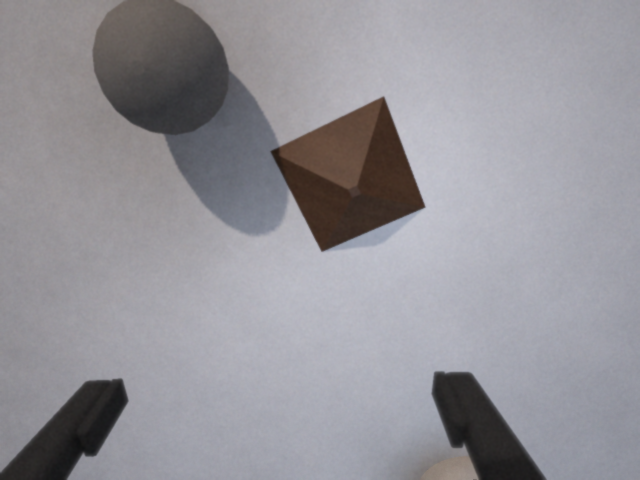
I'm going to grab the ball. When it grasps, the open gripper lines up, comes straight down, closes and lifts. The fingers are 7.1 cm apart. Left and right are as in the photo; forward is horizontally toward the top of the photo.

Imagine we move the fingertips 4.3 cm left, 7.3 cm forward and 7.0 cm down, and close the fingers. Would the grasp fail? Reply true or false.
false
